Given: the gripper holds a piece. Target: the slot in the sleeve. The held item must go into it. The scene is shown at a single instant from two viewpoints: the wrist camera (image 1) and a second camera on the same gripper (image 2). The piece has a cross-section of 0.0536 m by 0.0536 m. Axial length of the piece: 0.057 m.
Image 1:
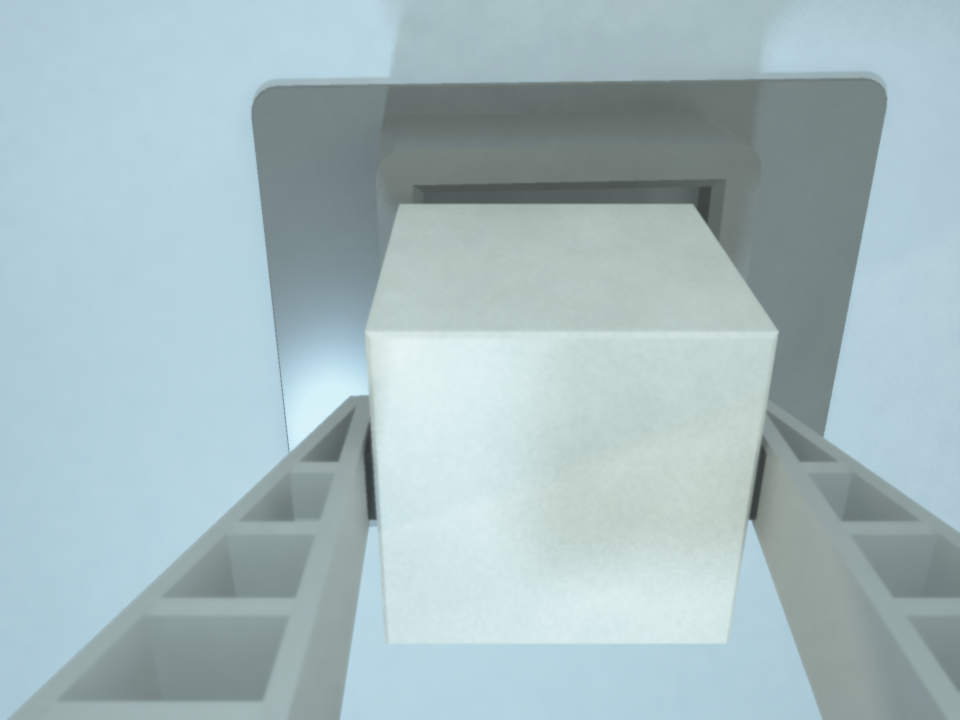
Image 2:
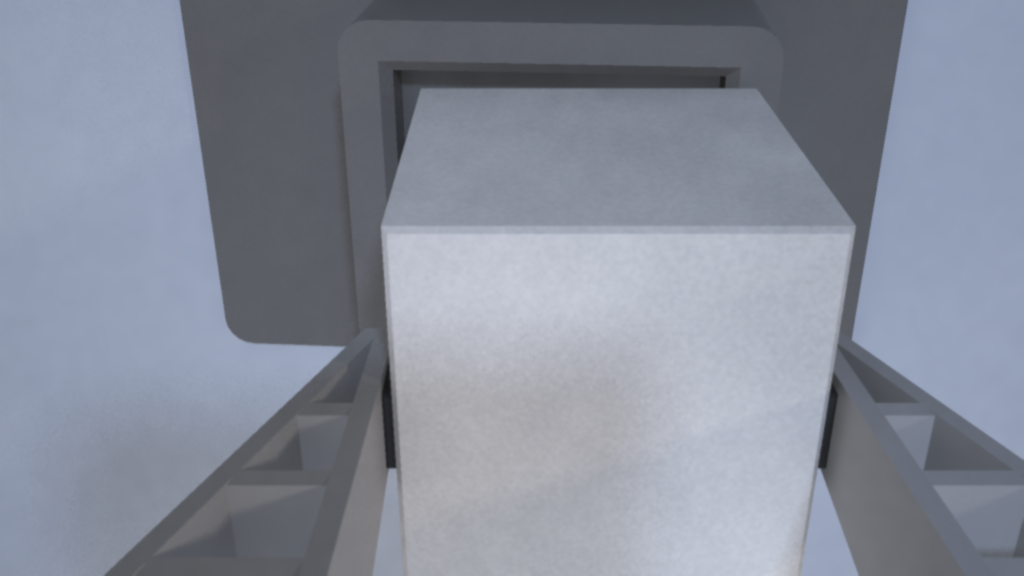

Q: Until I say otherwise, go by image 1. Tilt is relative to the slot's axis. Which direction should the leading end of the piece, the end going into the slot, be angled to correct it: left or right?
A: left

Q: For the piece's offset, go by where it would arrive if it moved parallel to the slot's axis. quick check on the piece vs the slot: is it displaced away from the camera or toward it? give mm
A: toward the camera, 2 mm

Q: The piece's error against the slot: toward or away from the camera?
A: Toward

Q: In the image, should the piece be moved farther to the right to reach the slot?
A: Yes

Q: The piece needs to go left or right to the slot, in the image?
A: Right
